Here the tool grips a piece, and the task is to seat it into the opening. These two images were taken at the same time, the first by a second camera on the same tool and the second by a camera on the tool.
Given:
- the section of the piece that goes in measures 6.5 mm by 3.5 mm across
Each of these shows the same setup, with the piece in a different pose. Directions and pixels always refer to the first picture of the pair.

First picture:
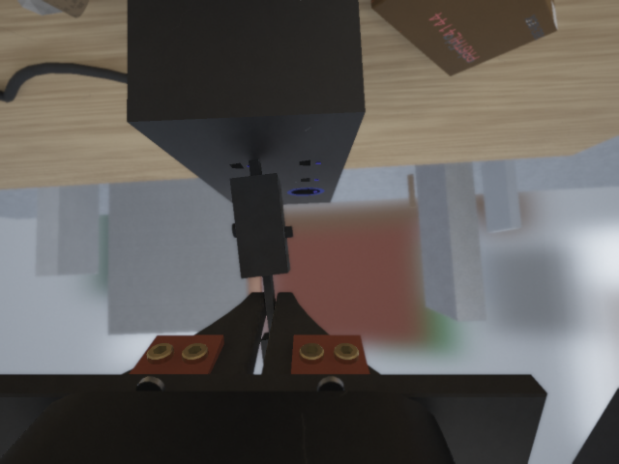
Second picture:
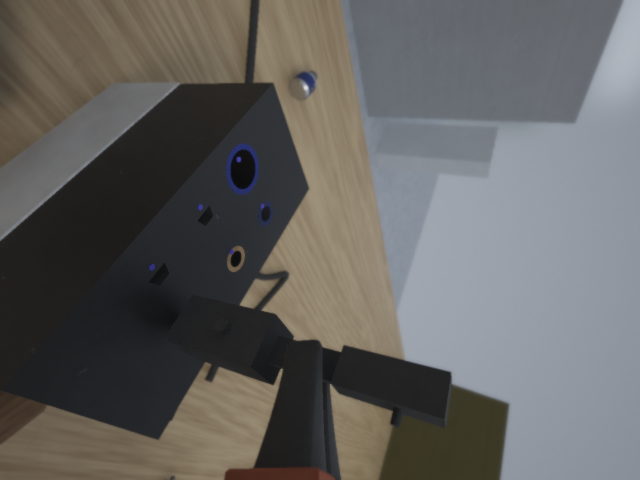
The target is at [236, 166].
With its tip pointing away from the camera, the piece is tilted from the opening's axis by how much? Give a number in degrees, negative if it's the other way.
-2
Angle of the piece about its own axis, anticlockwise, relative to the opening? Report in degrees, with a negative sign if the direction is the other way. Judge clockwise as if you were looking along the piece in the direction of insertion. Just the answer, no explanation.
0
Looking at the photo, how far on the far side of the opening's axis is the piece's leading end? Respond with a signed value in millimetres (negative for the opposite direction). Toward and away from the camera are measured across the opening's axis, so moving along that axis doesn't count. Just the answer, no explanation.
-8.6
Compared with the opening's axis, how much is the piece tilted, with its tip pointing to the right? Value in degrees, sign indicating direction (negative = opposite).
-5
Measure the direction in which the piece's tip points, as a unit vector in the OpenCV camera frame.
[-0.12, -0.99, 0.04]

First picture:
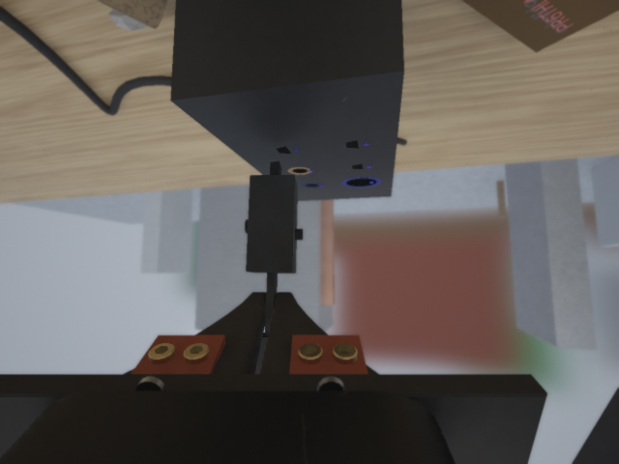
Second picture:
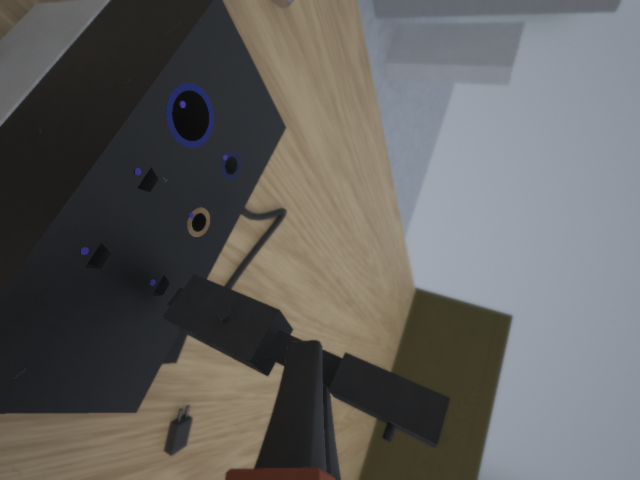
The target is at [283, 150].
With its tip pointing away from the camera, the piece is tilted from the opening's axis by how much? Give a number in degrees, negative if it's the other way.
2
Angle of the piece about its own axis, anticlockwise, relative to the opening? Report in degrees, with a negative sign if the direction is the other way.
-10
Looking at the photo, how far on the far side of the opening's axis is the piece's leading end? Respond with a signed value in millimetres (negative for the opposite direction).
-0.7
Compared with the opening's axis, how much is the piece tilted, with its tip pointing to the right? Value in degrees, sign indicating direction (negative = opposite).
1
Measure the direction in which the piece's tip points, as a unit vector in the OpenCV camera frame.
[0.02, -0.99, 0.15]

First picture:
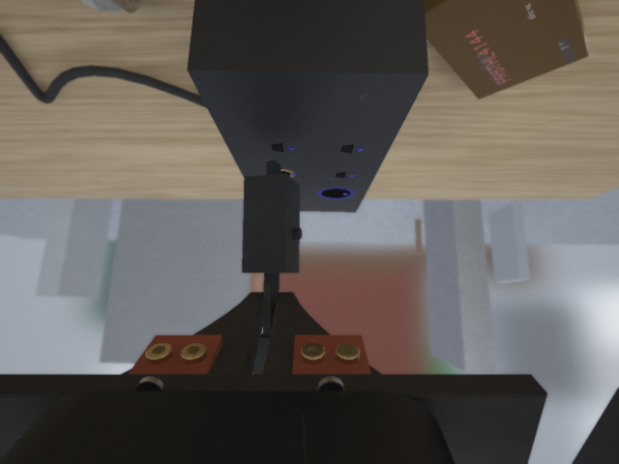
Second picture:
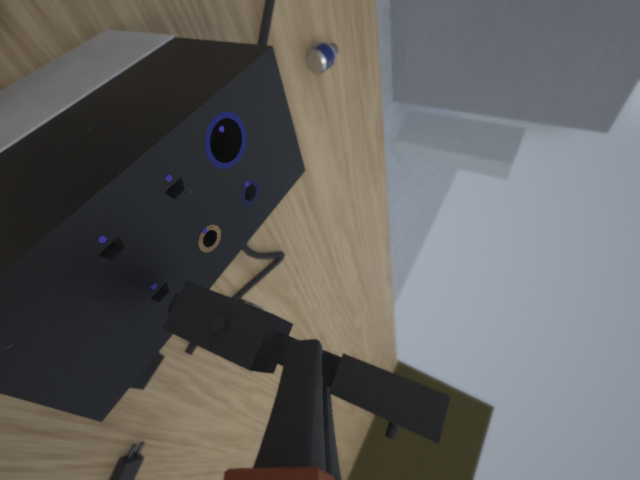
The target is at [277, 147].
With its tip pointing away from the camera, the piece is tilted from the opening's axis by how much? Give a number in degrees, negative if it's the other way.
-5
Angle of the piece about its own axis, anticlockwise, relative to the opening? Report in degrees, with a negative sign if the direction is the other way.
15
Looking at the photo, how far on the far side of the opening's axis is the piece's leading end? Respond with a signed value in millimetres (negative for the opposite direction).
-0.2
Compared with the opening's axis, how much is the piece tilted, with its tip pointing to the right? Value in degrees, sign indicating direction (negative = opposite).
-2
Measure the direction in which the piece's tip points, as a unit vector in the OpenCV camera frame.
[0.00, -0.99, 0.12]

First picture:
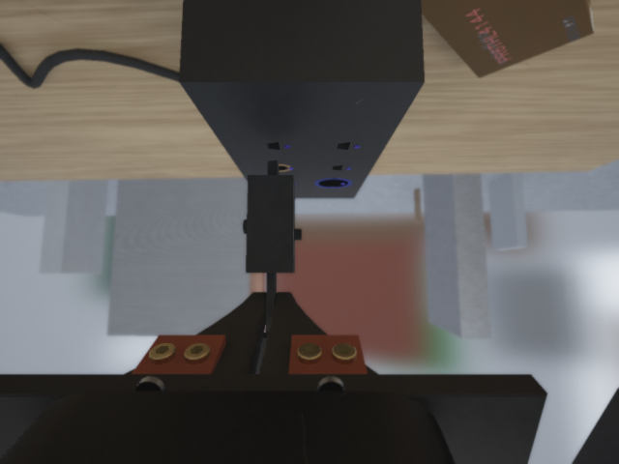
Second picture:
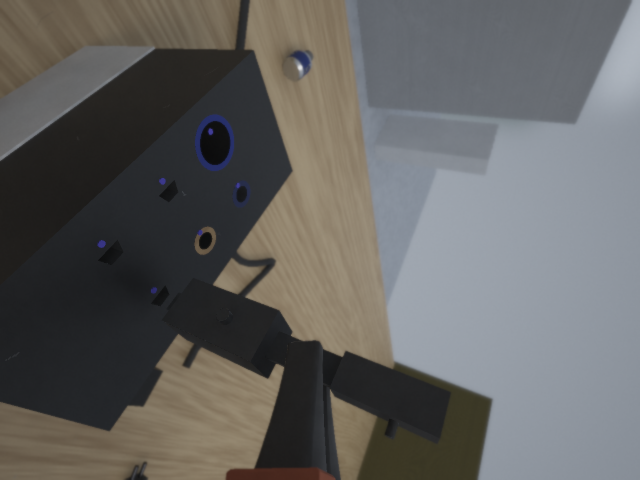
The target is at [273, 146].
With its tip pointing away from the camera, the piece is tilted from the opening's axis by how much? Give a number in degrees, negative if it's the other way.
0
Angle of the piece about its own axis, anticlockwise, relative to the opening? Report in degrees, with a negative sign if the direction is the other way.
0
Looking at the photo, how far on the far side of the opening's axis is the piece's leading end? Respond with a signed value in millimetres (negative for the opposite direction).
0.0
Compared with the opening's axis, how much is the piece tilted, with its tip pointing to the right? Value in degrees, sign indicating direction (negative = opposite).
0
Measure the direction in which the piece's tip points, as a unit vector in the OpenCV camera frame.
[0.00, -0.99, 0.12]

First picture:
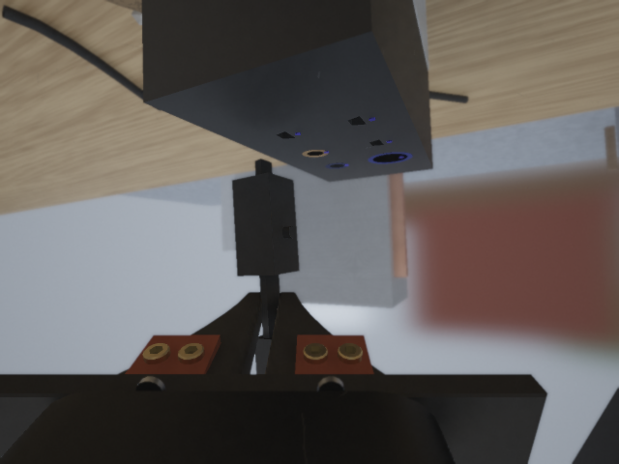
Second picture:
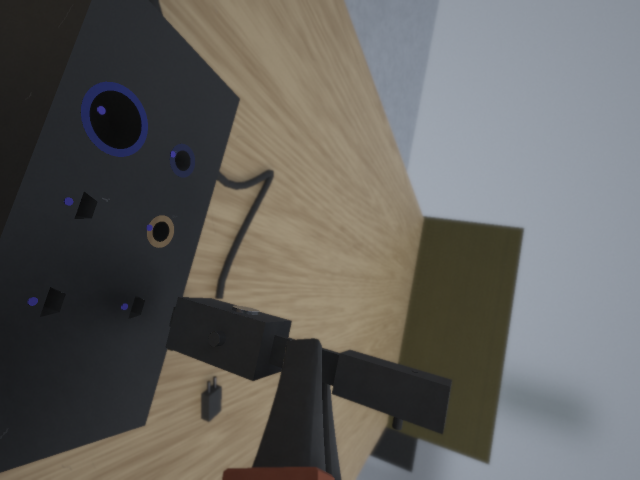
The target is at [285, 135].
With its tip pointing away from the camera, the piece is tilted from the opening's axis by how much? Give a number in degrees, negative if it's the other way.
1
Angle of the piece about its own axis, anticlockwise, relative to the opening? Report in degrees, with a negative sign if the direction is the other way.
3
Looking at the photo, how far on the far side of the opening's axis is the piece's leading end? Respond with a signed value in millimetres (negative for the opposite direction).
3.9
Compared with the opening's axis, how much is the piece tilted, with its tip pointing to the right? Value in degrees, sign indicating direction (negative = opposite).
-2
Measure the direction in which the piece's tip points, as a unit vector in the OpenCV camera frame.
[-0.07, -1.00, 0.06]
